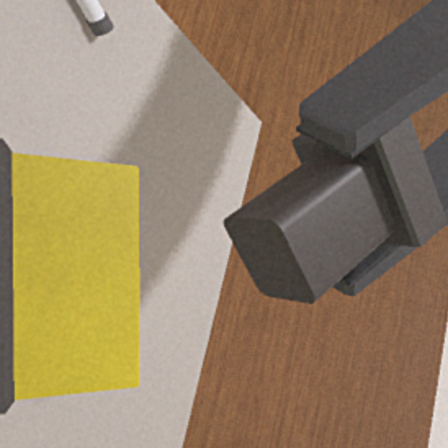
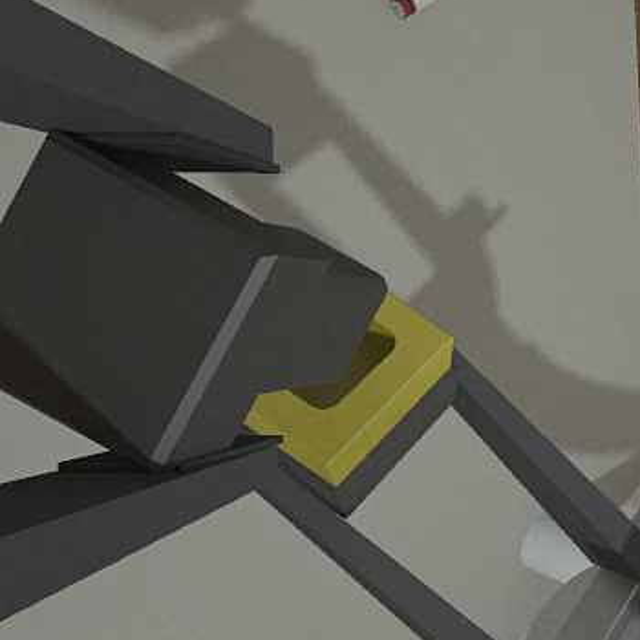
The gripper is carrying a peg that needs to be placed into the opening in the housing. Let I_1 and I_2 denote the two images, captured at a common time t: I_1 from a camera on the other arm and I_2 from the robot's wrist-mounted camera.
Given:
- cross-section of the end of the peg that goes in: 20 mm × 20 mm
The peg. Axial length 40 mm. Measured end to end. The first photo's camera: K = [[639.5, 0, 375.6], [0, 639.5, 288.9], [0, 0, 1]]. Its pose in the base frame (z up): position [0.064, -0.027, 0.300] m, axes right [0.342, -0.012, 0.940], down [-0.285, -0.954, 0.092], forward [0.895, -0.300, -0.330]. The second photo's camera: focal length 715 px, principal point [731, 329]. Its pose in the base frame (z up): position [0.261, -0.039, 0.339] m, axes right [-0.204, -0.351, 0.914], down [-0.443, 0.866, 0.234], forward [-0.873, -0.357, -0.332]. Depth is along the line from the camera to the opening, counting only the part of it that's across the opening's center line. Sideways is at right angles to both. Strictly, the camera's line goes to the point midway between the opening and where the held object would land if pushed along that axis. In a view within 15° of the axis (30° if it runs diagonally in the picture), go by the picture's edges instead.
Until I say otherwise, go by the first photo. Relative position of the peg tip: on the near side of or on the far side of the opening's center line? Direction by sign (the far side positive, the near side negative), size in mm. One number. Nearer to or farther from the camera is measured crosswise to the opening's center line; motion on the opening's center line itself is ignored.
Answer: -4.7
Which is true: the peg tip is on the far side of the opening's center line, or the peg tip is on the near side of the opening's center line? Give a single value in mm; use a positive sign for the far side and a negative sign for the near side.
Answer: -4.7
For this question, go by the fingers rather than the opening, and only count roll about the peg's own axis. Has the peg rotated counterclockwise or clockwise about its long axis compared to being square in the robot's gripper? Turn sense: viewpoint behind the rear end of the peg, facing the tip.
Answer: Clockwise
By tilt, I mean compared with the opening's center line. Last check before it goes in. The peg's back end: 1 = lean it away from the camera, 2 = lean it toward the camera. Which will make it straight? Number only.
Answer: 2
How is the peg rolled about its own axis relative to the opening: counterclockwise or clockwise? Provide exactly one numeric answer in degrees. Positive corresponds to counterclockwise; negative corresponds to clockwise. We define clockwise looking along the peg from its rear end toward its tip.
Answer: 6
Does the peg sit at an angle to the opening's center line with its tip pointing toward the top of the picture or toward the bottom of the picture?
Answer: Down
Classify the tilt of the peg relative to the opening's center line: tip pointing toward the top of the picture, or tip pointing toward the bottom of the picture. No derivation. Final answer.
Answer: Down
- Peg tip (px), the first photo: [268, 260]
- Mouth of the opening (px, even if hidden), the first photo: [106, 277]
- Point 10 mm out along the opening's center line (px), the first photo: [161, 277]
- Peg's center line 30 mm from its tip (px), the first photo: [360, 188]
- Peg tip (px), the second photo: [310, 304]
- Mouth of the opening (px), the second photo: [322, 346]
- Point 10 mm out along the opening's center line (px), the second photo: [316, 325]
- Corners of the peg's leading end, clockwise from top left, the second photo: [285, 221], [393, 281], [335, 388], [227, 328]
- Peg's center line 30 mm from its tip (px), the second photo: [166, 303]
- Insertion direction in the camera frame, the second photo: [-0.37, 0.41, 0.83]
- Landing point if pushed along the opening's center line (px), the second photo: [329, 372]
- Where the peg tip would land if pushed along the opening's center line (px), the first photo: [114, 257]
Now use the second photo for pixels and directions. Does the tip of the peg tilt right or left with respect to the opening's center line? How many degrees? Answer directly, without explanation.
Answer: Right, 29 degrees
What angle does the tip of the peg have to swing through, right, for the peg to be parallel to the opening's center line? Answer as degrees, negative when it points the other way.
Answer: -29
